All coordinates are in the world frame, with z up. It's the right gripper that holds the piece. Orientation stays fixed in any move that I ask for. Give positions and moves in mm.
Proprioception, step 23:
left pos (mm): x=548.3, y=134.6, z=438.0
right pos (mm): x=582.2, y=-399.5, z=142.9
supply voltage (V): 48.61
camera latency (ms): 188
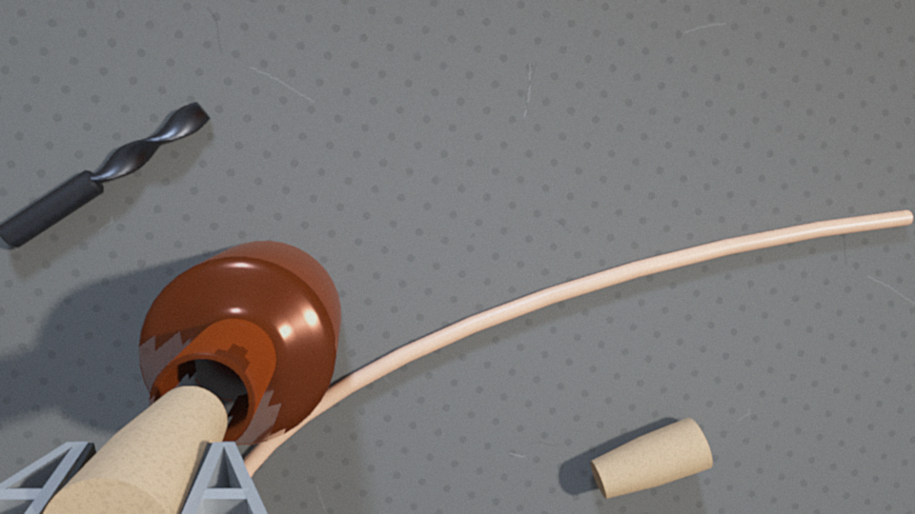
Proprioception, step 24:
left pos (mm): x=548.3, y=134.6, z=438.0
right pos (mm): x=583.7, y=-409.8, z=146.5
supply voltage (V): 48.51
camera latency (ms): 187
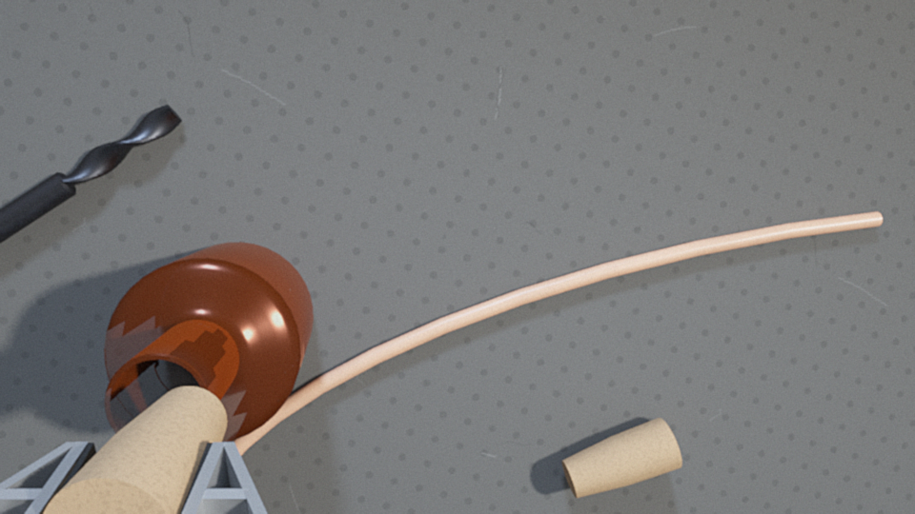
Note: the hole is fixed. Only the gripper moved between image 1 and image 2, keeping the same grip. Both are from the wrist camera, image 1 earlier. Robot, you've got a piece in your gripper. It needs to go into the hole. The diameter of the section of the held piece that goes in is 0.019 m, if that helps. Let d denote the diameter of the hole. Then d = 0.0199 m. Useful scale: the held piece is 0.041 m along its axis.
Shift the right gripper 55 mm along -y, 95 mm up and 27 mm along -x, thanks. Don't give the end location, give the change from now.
x=-27.0, y=-55.0, z=95.0
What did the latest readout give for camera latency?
187 ms
